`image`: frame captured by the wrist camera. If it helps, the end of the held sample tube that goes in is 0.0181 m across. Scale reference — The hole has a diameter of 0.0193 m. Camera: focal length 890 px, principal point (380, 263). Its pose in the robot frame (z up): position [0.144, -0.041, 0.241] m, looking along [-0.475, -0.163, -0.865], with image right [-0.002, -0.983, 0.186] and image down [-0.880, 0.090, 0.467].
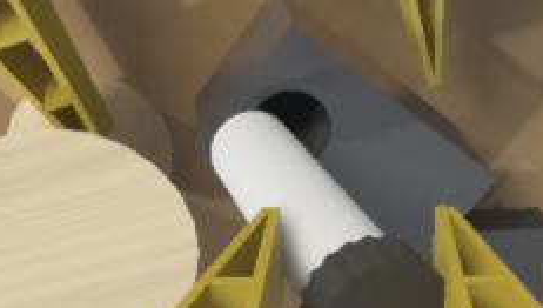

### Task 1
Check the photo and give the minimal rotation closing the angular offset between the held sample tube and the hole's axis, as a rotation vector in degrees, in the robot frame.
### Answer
[-12, 0, 0]
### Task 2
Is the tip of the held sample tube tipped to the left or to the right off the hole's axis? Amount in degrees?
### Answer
left, 11 deg
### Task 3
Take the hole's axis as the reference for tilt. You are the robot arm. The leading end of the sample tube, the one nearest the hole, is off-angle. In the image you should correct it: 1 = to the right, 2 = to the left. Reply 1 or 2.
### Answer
1
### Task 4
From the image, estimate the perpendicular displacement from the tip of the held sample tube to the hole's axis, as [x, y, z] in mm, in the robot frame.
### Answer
[0.1, -10.1, 0.0]
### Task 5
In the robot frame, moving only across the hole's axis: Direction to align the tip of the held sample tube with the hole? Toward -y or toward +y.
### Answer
-y
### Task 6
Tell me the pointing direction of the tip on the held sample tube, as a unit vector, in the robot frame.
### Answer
[0.00, 0.20, -0.98]
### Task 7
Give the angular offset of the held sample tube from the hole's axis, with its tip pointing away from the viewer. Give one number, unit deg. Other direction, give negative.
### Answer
-2
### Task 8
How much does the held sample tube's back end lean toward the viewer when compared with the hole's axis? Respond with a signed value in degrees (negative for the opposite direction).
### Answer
-2
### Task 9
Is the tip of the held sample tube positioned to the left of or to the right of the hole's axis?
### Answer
left
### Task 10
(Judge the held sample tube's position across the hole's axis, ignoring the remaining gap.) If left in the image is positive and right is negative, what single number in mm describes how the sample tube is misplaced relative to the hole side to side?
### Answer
+10.0 mm
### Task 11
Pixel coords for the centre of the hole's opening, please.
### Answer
(291, 129)
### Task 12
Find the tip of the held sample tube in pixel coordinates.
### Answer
(250, 149)
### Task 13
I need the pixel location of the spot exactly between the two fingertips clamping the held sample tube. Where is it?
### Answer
(358, 247)
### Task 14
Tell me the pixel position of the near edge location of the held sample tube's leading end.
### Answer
(242, 115)
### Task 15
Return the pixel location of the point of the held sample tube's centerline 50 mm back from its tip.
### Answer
(324, 244)
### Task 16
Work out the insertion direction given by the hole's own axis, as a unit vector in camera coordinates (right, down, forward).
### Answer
[-0.19, -0.47, 0.86]
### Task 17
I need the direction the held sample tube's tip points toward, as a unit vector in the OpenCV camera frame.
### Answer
[-0.38, -0.44, 0.81]
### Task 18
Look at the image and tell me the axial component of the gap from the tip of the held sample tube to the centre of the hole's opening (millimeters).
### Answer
10.5 mm
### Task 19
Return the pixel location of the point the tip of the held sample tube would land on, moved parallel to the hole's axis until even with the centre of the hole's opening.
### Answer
(247, 133)
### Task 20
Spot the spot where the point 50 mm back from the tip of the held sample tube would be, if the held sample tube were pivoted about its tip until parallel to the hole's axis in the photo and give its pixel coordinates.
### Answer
(267, 251)
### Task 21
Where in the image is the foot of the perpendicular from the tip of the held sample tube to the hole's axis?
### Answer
(295, 145)
